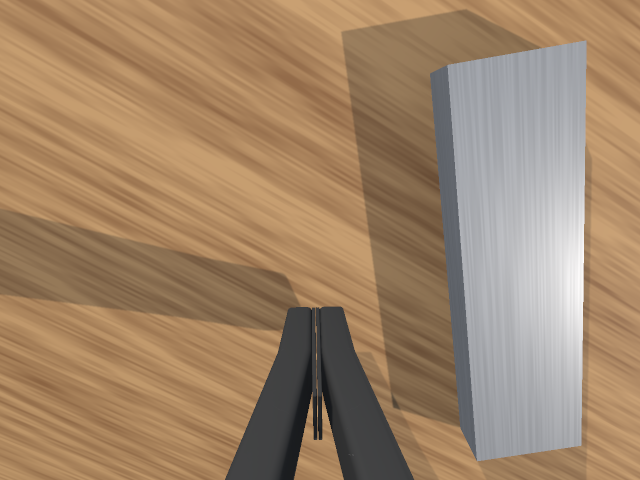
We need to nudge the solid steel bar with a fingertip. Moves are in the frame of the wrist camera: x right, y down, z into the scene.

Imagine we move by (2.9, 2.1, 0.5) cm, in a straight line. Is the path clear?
Yes.

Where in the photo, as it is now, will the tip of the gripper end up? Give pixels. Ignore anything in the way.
(403, 386)

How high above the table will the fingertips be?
0.9 cm
